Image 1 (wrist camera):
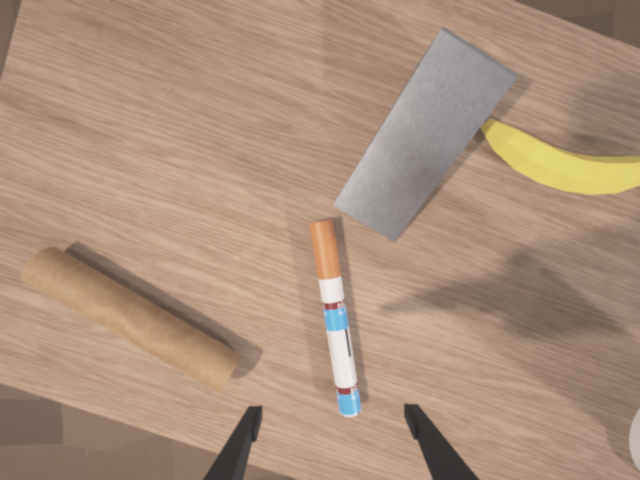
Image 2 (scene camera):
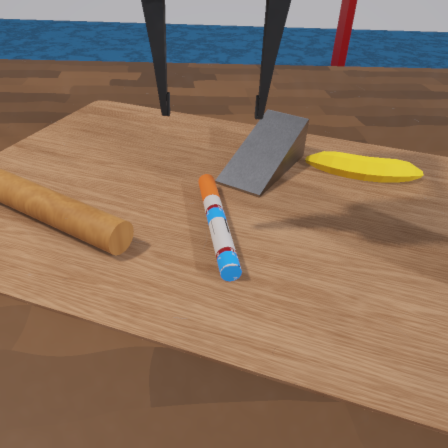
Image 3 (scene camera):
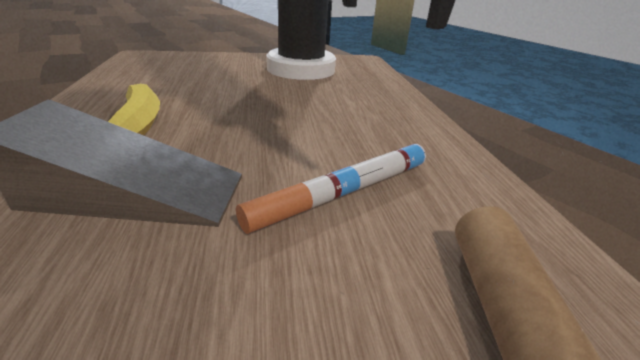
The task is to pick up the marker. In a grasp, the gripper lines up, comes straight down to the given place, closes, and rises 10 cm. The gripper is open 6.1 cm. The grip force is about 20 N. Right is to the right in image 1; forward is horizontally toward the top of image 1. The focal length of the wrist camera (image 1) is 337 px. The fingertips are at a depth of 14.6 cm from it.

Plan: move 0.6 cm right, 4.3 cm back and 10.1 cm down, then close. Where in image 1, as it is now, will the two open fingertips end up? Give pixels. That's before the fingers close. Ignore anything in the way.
(294, 385) and (376, 384)

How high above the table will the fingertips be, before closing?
0.4 cm

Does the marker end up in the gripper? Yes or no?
Yes
